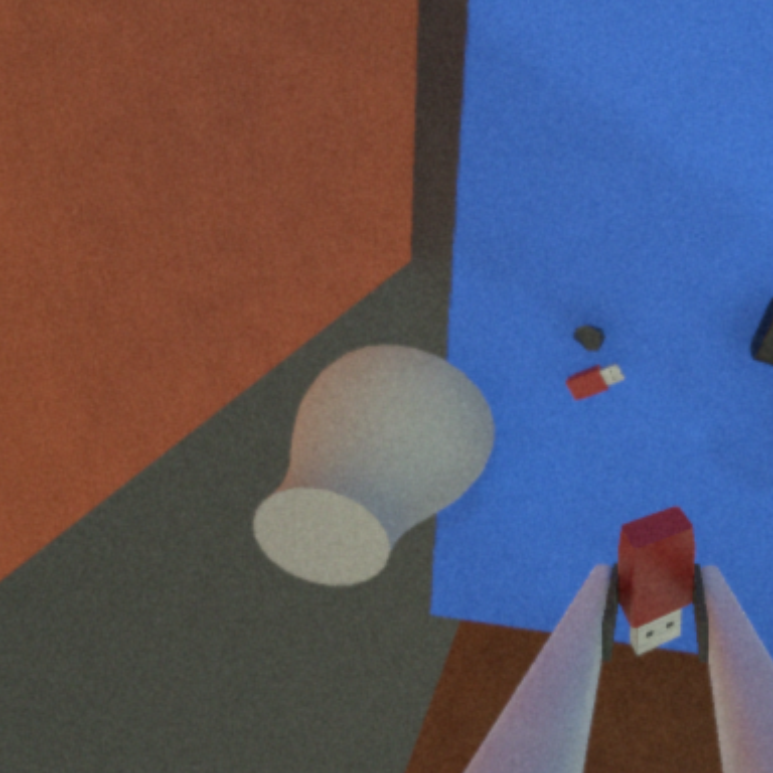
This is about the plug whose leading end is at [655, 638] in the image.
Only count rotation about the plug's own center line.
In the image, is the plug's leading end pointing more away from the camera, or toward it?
away
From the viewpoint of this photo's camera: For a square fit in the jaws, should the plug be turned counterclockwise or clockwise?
clockwise
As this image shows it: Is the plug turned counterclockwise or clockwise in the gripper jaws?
counterclockwise
